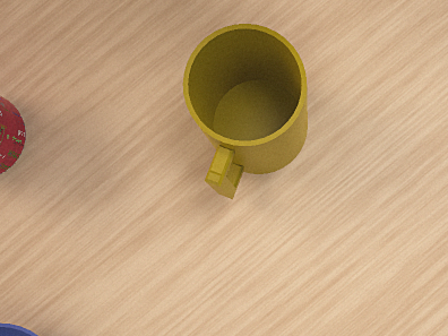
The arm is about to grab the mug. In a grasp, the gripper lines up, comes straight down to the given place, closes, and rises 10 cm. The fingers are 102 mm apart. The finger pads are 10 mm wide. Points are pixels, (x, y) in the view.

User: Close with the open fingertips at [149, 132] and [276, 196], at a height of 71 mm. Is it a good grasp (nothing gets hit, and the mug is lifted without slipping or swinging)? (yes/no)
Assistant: yes
